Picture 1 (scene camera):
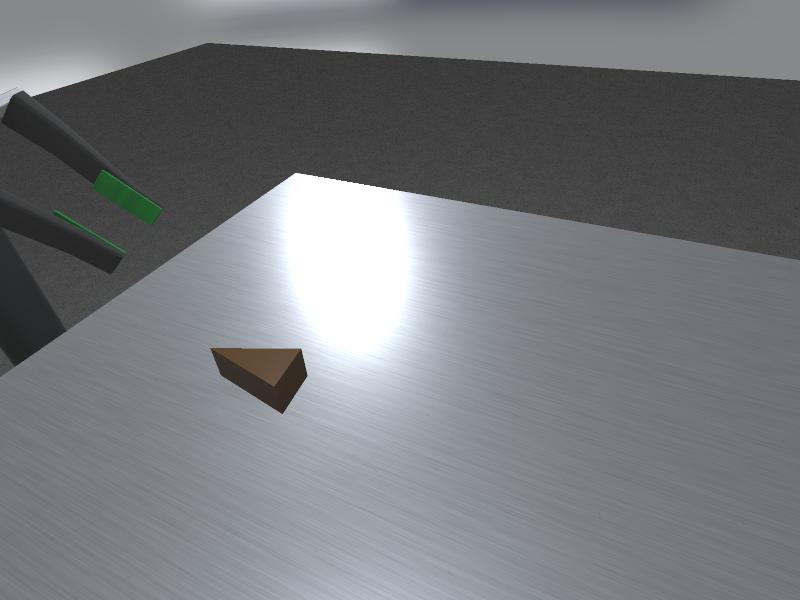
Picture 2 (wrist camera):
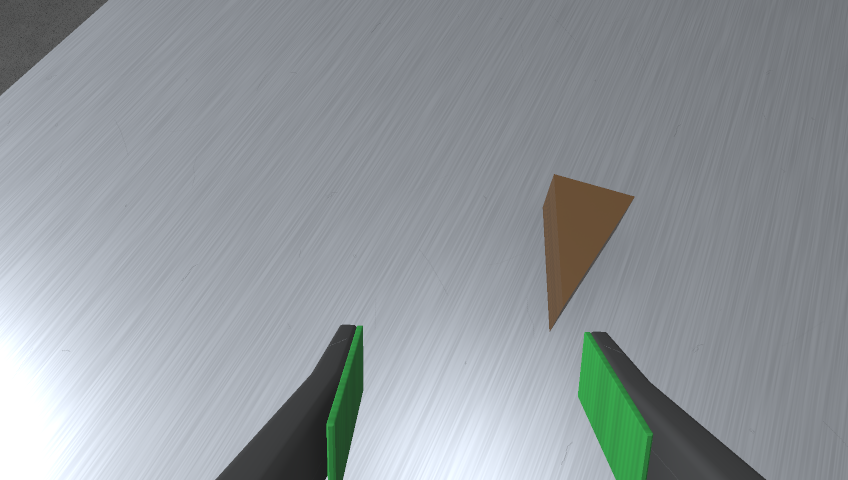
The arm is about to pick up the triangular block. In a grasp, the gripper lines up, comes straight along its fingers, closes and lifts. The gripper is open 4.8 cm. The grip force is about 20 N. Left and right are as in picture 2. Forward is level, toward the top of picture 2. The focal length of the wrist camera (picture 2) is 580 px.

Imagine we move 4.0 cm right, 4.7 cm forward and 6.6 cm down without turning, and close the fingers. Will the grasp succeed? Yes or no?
Yes

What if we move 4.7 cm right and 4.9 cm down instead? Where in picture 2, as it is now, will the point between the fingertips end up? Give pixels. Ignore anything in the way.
[616, 413]

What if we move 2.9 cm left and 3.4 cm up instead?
[317, 297]
